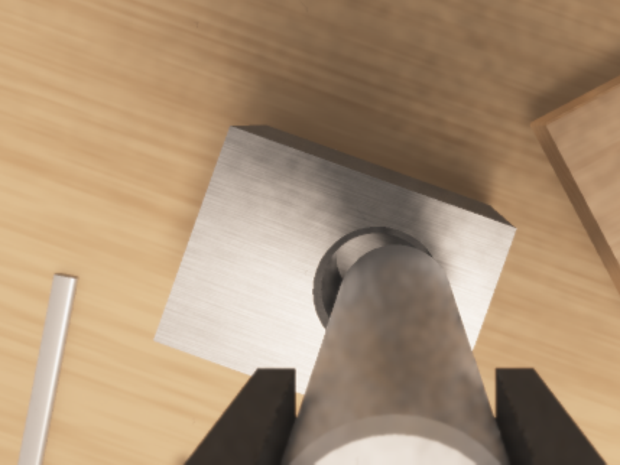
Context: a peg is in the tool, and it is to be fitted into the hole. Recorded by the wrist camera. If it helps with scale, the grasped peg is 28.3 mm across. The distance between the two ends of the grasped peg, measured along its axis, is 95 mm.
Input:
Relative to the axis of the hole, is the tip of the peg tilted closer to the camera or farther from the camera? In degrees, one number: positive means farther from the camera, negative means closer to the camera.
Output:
0
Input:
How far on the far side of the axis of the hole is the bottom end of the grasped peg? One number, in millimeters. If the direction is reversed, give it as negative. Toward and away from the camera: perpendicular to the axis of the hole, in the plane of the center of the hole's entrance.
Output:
1.4
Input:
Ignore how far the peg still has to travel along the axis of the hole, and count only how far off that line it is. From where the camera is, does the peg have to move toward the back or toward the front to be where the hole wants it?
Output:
front
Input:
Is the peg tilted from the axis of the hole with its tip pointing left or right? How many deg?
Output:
0°
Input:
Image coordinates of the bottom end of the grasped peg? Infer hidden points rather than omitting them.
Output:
(395, 300)
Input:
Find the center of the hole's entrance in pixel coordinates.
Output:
(377, 291)
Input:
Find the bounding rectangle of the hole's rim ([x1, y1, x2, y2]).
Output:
[320, 234, 434, 348]
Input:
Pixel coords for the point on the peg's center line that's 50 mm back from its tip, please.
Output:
(395, 381)
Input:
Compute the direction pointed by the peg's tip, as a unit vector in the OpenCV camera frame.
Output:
[0.00, -0.01, 1.00]
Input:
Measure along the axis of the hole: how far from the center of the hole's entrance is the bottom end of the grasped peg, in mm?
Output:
Unclear when looking along the axis: probably 0 to 11 mm. A look from the side would settle it.
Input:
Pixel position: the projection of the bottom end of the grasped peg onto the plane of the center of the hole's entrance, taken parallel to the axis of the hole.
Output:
(395, 298)
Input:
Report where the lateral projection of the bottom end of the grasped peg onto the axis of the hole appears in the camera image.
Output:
(377, 293)
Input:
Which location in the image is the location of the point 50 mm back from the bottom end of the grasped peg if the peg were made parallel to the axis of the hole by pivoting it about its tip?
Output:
(395, 381)
